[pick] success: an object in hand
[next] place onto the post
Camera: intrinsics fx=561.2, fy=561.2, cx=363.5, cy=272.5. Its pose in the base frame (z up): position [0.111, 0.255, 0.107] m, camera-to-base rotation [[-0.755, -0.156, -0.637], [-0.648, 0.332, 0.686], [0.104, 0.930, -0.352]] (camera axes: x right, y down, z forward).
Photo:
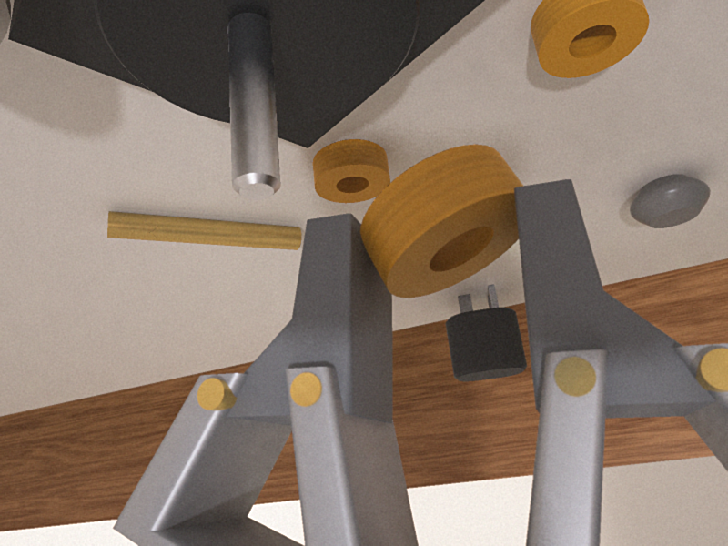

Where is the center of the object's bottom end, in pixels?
(431, 202)
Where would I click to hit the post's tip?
(256, 191)
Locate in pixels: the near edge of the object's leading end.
(436, 152)
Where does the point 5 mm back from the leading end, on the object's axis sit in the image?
(446, 226)
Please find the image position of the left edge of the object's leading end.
(359, 232)
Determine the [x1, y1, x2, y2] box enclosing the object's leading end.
[359, 143, 502, 251]
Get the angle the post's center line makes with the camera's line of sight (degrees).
60°
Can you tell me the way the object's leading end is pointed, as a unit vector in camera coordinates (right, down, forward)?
[-0.43, -0.80, 0.42]
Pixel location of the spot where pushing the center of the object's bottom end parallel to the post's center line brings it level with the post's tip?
(424, 161)
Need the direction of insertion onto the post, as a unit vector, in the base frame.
[0.00, 0.00, -1.00]
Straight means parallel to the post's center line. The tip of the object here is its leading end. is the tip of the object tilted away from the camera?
yes
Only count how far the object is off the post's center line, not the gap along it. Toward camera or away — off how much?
4.4 mm toward the camera.
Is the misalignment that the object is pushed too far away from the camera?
No
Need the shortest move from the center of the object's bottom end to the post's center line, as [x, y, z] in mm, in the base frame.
[19.0, 22.5, 0.0]
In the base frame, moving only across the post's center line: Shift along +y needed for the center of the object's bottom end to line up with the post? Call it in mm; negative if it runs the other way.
22.5
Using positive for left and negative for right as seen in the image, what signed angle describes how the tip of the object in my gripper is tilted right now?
19°
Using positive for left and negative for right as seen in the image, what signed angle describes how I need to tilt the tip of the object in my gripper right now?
-19°
